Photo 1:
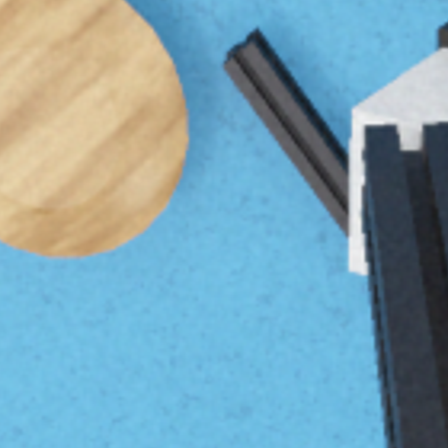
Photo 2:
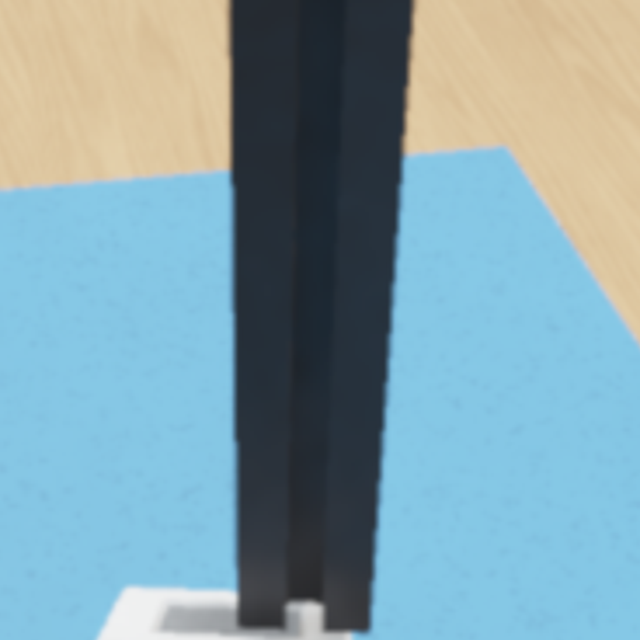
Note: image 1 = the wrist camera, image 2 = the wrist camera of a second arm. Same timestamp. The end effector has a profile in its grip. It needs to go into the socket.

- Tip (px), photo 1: [407, 170]
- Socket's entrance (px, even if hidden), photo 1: [419, 211]
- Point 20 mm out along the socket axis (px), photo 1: [325, 284]
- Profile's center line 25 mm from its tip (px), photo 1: [424, 277]
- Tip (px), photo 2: [306, 582]
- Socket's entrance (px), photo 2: [230, 617]
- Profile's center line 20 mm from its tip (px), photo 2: [312, 377]
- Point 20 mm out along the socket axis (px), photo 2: [236, 351]
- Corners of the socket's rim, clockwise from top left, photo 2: [168, 599], [300, 605], [297, 637], [155, 631]
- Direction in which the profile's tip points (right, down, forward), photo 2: [-0.04, 0.63, 0.78]
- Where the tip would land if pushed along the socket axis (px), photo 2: [305, 620]
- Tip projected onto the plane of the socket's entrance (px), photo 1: [421, 160]
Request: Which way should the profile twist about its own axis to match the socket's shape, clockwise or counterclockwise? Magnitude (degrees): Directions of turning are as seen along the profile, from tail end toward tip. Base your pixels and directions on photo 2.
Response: 0°
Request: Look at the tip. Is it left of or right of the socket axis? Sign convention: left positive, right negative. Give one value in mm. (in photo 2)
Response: -5.7
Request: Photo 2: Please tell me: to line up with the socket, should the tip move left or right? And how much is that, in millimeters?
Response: 5.7 mm left
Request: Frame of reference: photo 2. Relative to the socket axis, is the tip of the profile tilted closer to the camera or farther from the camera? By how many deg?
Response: 34° farther
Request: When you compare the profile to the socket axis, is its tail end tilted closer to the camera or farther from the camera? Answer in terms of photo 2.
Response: Closer
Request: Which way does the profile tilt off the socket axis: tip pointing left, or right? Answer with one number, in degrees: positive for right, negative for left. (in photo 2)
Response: +1
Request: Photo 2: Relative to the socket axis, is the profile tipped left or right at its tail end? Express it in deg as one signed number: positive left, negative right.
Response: +1
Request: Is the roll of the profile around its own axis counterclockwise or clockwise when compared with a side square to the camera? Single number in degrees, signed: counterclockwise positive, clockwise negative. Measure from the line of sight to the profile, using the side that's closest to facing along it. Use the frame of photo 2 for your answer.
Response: -1
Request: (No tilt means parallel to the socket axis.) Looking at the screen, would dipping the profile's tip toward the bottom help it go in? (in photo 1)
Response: Yes
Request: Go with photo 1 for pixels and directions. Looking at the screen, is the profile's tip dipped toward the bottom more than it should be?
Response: No
